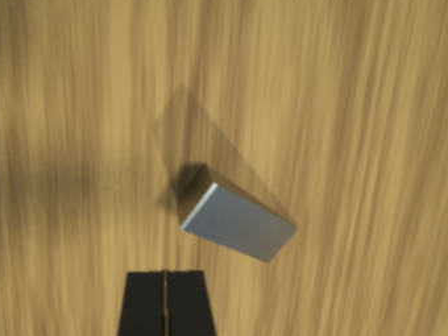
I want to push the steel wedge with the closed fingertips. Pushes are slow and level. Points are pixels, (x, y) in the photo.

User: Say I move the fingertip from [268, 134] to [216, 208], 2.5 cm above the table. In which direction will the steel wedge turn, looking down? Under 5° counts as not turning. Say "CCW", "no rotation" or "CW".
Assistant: CCW
